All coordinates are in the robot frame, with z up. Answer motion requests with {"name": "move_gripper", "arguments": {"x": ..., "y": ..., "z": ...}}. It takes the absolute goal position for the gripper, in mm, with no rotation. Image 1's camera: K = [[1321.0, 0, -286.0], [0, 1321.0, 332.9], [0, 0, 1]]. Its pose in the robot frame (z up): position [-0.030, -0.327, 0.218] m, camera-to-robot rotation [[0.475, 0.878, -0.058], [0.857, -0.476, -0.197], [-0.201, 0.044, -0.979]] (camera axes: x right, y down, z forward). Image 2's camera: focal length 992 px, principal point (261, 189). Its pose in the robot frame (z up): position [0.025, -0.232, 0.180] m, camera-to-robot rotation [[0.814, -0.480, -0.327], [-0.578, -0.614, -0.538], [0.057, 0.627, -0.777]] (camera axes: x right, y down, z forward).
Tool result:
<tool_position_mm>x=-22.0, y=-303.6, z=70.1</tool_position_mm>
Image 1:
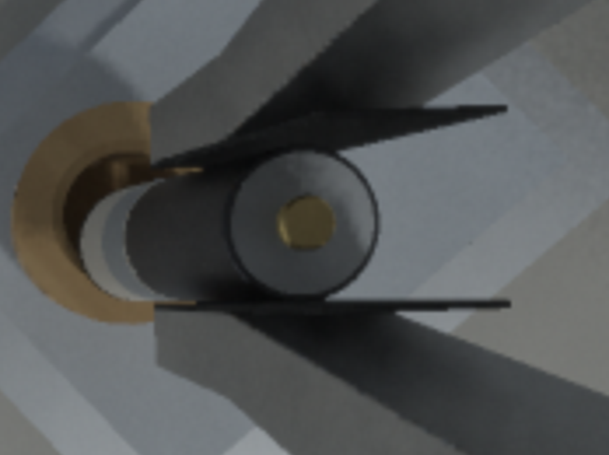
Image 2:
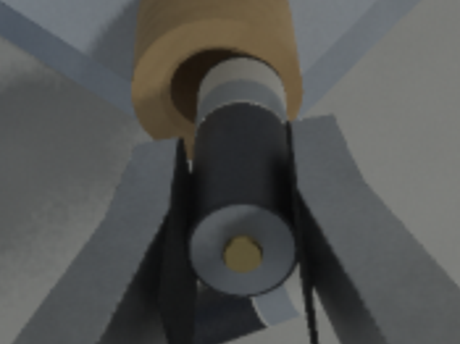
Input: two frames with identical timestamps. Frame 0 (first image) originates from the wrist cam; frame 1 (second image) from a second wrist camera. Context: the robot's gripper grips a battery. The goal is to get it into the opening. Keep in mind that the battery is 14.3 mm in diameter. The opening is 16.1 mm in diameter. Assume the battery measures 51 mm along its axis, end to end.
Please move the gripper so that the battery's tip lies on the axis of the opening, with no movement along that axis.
{"name": "move_gripper", "arguments": {"x": -25.8, "y": -302.0, "z": 70.1}}
